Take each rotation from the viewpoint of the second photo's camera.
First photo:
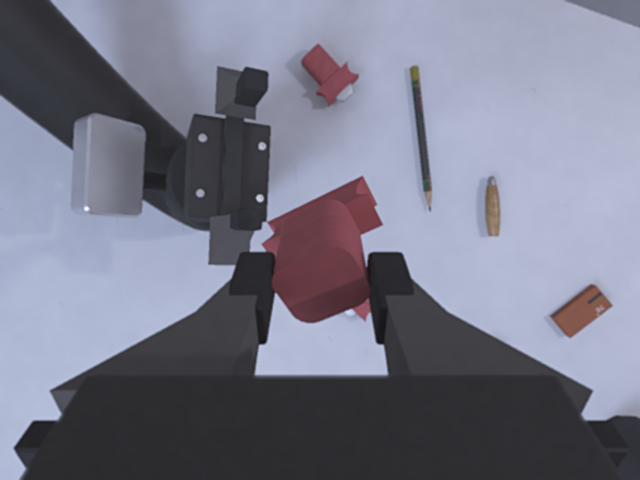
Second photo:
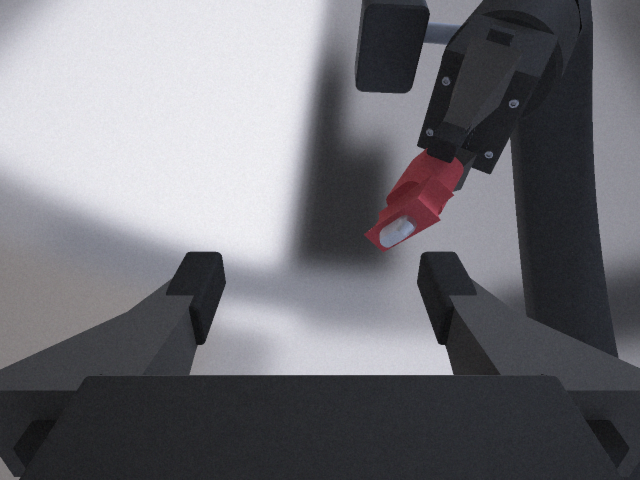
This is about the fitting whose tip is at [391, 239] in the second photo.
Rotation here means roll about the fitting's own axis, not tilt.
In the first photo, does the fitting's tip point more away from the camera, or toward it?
Away

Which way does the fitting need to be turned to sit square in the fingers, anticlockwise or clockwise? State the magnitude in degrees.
28 degrees anticlockwise
